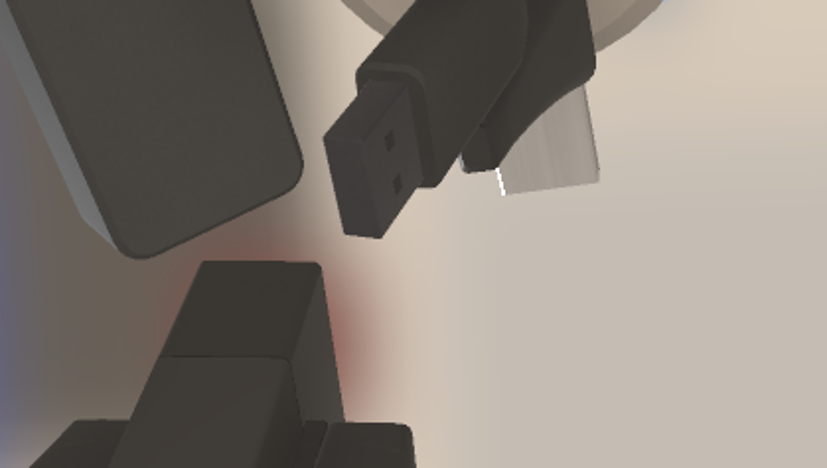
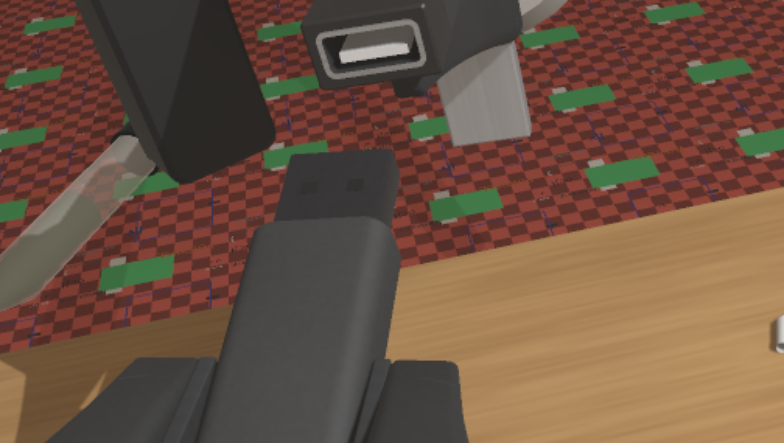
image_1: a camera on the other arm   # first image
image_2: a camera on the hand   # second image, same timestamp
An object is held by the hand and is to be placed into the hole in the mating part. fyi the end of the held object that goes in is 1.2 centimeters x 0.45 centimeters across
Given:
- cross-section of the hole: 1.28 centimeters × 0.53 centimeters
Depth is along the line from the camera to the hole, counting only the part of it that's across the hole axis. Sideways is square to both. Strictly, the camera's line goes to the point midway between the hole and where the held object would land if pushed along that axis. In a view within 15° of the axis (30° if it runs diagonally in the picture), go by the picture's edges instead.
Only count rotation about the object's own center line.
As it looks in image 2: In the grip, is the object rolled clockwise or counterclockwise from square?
counterclockwise

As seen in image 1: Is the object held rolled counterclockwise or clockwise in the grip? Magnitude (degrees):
clockwise, 6 degrees

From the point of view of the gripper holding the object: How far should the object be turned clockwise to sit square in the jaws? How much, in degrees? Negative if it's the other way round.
6
